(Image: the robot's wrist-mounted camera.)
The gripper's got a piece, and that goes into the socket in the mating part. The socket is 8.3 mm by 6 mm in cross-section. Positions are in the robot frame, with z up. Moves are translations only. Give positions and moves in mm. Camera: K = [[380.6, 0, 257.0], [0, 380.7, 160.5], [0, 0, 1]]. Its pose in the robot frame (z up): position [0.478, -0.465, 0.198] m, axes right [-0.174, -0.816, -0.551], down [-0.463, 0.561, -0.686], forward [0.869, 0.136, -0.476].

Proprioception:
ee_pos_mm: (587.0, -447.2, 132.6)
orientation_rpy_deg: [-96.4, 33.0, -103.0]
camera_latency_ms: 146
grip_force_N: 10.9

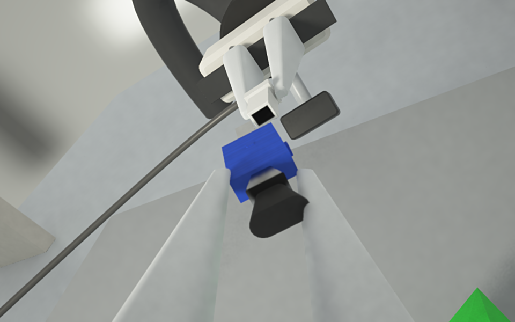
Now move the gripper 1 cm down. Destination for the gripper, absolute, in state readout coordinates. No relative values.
(587.0, -447.2, 122.6)
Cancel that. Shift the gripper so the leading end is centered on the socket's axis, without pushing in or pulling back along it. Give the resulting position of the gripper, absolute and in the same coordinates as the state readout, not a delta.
(585.4, -455.7, 131.5)
